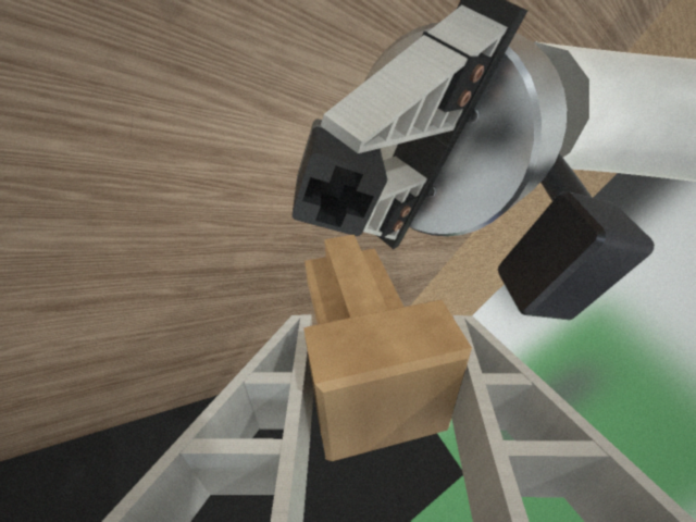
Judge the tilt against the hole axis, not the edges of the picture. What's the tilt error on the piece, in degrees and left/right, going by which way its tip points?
11° left

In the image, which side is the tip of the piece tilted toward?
Left

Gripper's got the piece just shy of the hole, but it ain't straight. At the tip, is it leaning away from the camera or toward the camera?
Away

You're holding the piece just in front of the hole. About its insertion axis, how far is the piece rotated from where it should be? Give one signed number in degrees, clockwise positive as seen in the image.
-21°

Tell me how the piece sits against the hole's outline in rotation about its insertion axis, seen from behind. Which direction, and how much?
Counterclockwise, 21 degrees

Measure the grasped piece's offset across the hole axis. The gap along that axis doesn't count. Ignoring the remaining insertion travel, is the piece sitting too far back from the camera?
Yes.

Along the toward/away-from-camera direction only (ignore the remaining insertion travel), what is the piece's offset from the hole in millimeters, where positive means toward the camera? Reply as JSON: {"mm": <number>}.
{"mm": -7.9}
